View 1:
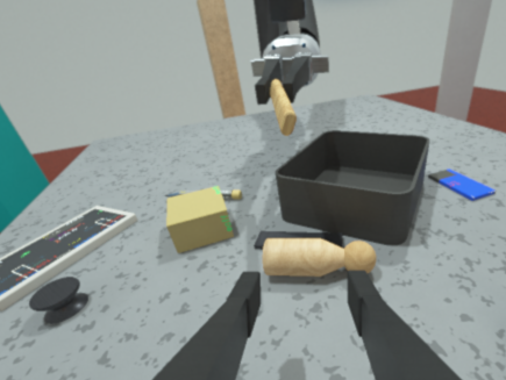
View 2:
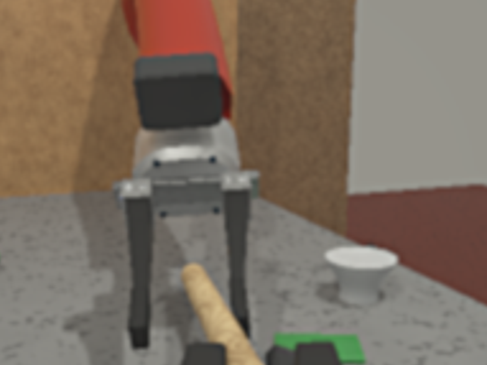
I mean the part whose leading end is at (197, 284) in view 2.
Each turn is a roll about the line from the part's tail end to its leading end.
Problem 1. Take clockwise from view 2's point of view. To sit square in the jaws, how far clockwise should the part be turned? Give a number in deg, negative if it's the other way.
22
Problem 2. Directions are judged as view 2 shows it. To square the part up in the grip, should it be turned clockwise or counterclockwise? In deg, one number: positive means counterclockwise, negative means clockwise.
-22
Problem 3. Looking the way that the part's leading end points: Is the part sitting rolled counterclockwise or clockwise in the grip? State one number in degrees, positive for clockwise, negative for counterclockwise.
-22
